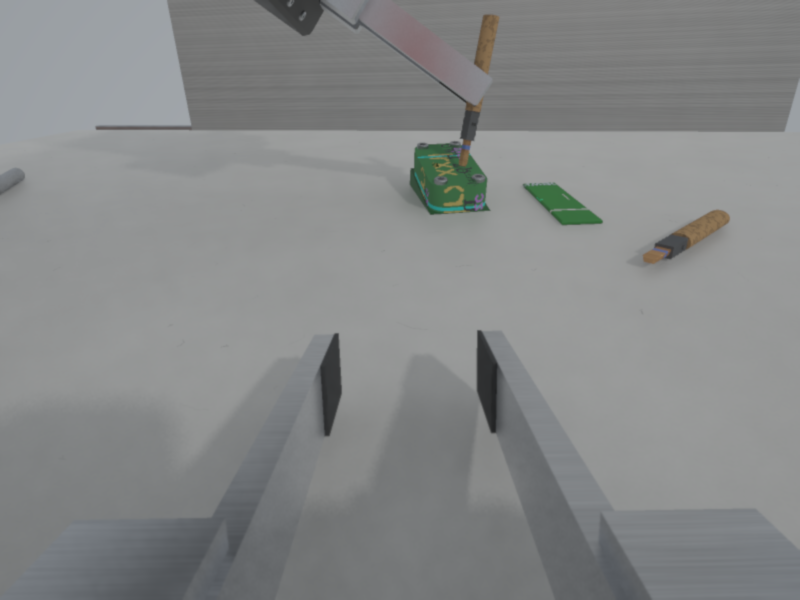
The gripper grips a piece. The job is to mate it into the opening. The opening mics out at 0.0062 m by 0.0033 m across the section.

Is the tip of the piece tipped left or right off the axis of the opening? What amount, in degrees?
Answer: Left, 8 deg
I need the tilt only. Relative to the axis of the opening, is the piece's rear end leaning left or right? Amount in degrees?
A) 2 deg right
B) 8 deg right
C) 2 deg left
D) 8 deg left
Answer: B
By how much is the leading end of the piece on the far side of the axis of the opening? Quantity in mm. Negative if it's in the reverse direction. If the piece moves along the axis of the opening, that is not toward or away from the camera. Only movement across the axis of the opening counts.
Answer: -5.2
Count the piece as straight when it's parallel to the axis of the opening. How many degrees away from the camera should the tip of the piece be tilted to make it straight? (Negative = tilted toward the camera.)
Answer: 18°
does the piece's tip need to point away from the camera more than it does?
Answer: yes
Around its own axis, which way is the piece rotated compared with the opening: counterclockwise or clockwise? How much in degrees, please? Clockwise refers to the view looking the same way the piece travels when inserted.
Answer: Hard to tell from this view: probably between 25 deg clockwise and 20 deg counterclockwise. I'd look again from closer, or from another side.
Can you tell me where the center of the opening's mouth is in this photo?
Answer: (435, 164)
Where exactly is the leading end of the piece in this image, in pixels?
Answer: (461, 165)
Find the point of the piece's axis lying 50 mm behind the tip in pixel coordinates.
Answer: (481, 64)
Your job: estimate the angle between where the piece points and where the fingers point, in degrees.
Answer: 65 deg
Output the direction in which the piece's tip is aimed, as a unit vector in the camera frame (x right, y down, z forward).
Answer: [-0.16, 0.94, 0.31]
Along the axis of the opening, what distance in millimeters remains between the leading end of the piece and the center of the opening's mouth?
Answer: 2.0 mm
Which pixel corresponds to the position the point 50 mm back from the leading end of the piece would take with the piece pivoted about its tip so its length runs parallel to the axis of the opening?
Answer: (468, 64)
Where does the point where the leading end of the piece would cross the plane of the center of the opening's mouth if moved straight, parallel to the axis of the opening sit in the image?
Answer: (461, 169)
